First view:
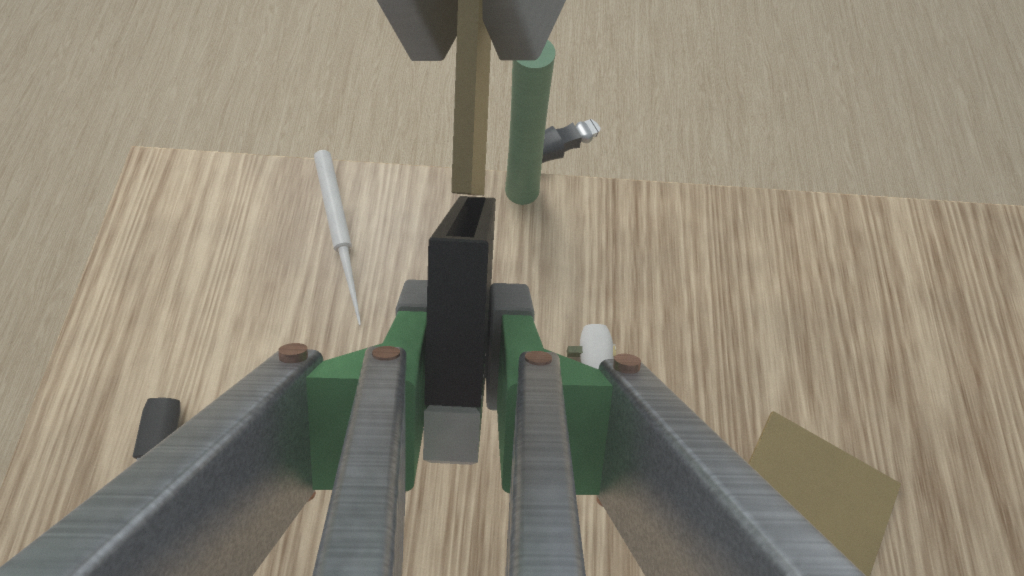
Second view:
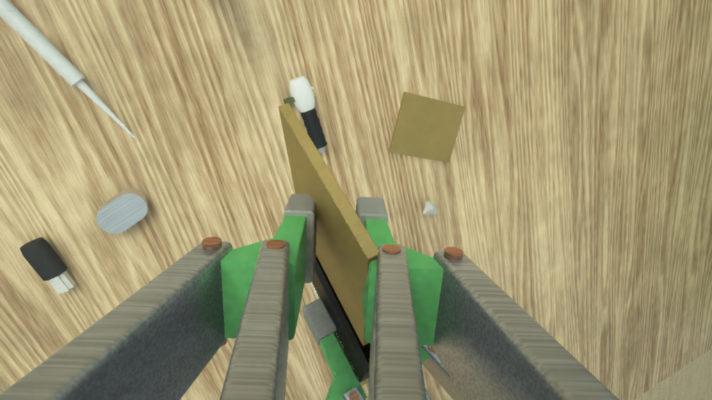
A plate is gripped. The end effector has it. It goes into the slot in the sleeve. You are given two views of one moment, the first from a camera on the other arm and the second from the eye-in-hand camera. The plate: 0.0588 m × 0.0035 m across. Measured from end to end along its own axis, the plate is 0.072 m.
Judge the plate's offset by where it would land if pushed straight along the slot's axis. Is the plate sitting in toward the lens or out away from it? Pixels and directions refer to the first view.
out

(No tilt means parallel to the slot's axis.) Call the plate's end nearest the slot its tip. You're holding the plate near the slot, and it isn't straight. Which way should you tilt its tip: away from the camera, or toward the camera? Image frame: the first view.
away

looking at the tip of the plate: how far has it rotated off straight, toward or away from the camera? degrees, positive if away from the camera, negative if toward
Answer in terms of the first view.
-6°
